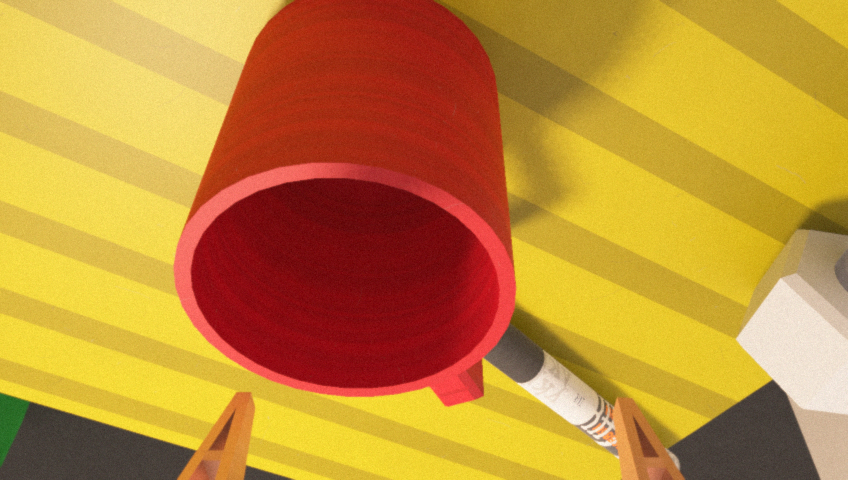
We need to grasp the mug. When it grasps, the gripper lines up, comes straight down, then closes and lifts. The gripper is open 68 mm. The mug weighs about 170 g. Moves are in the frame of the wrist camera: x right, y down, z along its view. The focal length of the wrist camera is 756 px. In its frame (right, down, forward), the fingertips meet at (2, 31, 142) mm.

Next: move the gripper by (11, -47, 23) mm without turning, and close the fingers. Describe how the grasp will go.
It's held firmly, and lifts cleanly.

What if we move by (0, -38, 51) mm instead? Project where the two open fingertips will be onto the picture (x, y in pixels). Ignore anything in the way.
(298, 209) and (564, 212)

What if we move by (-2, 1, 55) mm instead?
(292, 360) and (552, 363)

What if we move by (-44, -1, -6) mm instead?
(4, 401) and (380, 407)

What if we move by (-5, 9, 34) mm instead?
(265, 407) and (556, 411)

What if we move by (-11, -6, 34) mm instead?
(237, 345) and (529, 349)

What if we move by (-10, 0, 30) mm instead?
(238, 372) and (537, 376)

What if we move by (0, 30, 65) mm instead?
(306, 460) and (554, 464)
